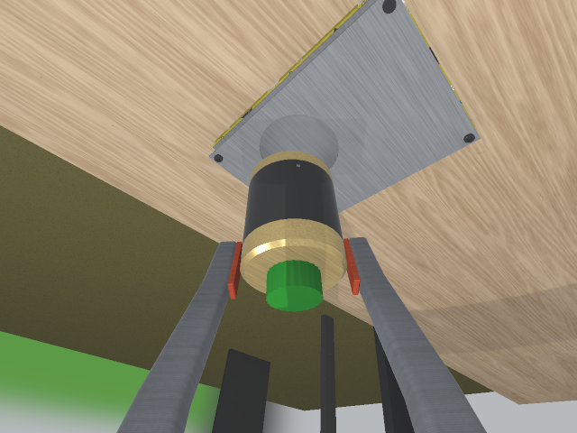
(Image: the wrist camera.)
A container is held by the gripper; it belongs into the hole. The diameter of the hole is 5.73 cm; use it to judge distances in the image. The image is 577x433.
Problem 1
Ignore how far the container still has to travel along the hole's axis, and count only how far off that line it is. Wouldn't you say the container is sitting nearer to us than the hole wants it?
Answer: Yes

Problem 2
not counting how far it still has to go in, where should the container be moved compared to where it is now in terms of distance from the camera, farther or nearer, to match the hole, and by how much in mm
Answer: farther, 8.3 mm

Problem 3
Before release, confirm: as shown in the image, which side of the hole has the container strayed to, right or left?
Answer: Left

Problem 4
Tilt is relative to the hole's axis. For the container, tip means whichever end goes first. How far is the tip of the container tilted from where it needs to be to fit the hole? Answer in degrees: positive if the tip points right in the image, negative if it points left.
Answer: -5°

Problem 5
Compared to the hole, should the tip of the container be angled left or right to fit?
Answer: Right.

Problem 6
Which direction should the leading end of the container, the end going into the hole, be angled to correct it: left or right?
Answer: right
